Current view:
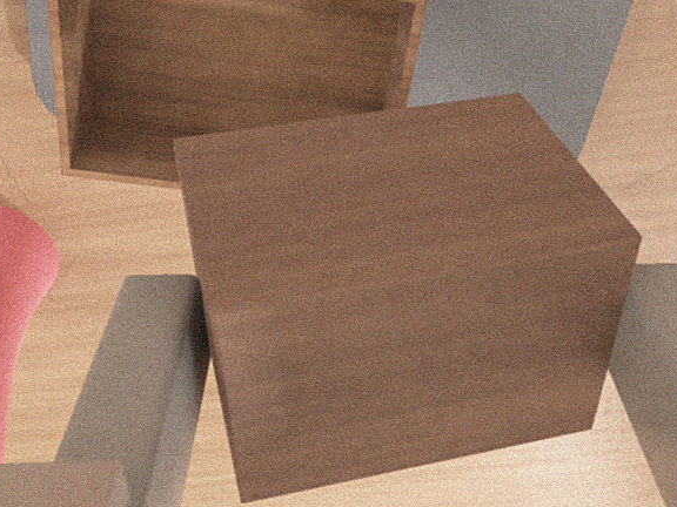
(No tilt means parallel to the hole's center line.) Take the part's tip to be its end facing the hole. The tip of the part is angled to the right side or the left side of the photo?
It is angled to the left side.
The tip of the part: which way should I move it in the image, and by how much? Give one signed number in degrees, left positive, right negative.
-15°
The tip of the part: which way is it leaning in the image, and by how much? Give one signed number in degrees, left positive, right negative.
15°
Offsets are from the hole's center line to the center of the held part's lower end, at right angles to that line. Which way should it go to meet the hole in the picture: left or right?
Left
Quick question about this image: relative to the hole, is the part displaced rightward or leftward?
It's displaced rightward.
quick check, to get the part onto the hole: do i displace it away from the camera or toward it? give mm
toward the camera, 10.7 mm
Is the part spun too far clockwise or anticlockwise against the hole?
anticlockwise
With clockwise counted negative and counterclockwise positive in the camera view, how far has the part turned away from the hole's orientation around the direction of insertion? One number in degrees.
+9°
